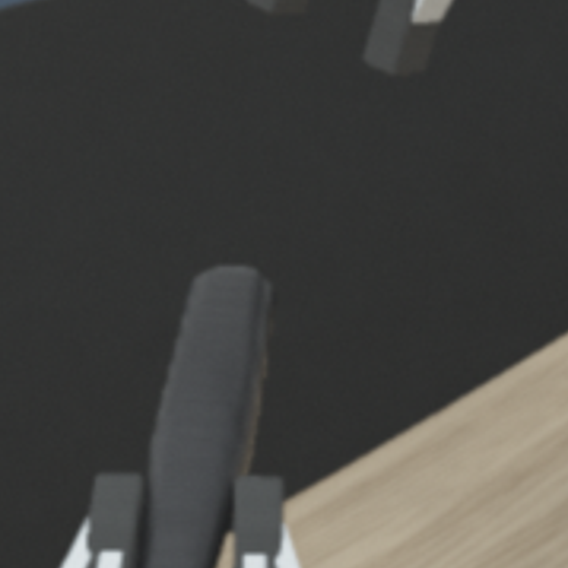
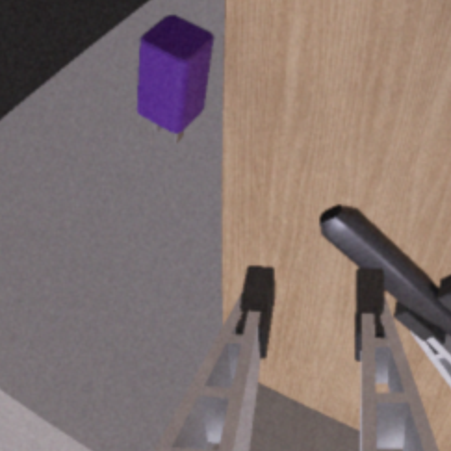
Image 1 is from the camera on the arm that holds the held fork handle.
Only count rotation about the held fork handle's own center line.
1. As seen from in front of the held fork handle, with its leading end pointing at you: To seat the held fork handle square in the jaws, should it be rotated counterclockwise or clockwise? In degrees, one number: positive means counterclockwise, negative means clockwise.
0

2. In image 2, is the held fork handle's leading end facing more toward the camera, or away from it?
Toward

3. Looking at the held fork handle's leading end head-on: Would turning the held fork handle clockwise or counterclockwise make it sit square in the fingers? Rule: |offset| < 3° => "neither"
neither
